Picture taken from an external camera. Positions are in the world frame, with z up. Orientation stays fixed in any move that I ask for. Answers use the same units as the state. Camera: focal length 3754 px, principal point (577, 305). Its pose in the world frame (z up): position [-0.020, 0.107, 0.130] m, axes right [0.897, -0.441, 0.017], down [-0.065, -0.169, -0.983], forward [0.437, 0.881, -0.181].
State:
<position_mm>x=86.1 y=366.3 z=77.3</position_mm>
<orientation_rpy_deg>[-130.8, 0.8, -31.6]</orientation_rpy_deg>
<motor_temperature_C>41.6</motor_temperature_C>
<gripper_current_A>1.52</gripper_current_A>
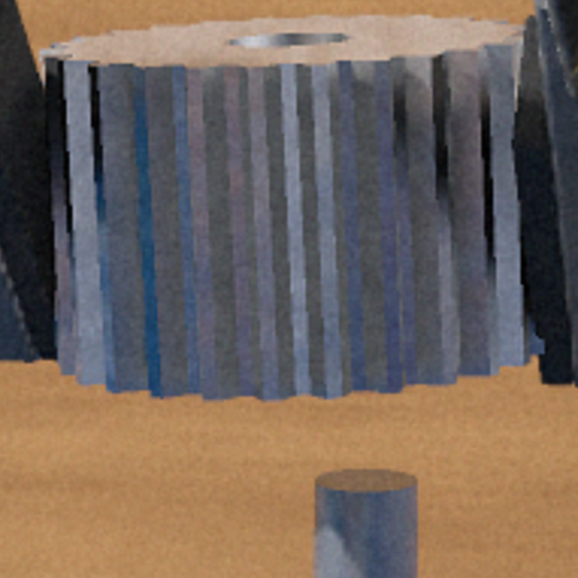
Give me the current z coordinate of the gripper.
77.3 mm
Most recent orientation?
[-130.8, 0.8, -31.6]
